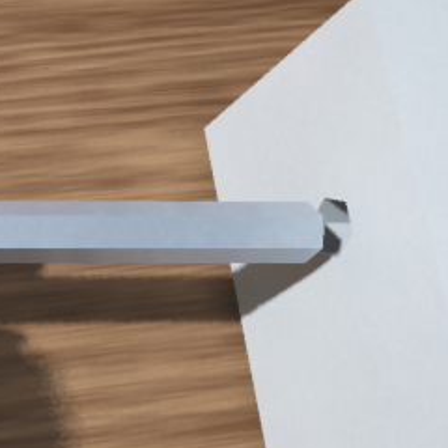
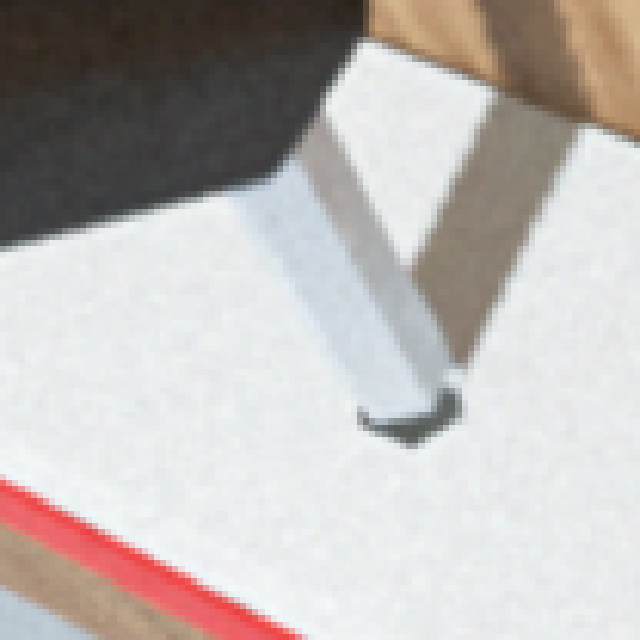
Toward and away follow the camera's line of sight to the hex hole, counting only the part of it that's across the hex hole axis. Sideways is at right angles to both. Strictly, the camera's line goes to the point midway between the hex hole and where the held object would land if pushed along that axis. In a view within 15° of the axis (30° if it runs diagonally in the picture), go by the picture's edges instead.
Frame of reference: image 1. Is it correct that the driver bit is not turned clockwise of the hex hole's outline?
No
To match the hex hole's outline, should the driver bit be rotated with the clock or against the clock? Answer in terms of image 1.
against
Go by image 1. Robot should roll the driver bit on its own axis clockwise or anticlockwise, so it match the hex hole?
anticlockwise
